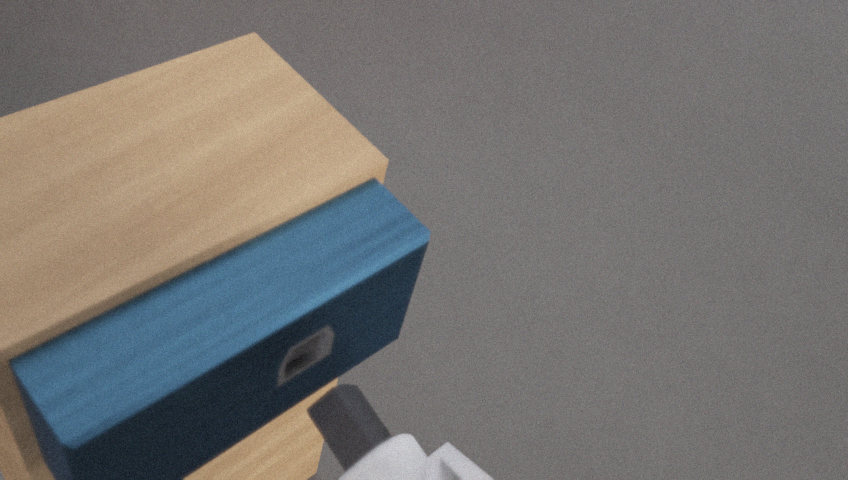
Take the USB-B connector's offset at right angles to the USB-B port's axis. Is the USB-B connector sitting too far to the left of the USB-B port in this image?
Yes

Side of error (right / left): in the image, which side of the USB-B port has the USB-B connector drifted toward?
Left

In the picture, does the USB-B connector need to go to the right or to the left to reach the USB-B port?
It needs to go to the right.

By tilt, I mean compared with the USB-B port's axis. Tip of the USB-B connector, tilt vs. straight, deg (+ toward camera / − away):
2°

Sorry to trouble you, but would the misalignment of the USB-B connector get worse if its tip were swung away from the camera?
No

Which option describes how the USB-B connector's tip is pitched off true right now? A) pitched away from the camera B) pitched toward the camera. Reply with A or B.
B

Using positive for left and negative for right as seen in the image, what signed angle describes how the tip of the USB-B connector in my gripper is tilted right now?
-6°

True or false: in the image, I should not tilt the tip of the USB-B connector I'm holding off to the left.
False

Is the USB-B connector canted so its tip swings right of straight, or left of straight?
Right
